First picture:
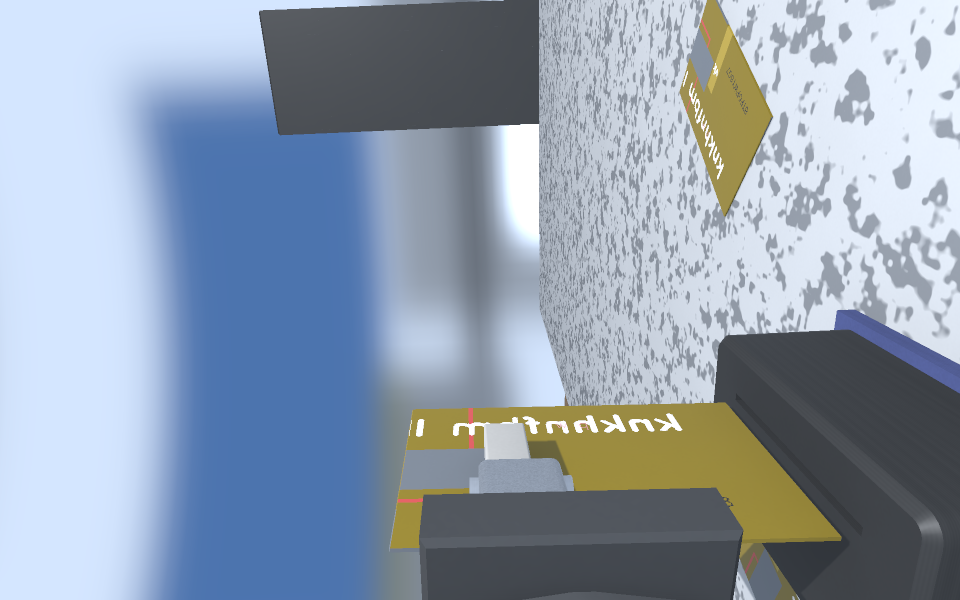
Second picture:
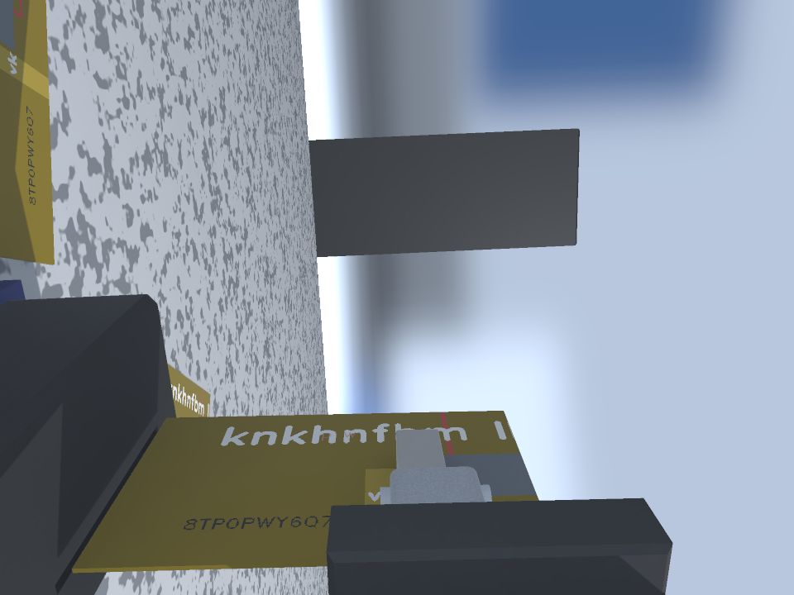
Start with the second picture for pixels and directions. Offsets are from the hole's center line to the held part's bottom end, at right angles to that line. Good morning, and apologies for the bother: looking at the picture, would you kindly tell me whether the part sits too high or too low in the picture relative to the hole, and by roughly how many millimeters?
Too high, by 2.6 mm
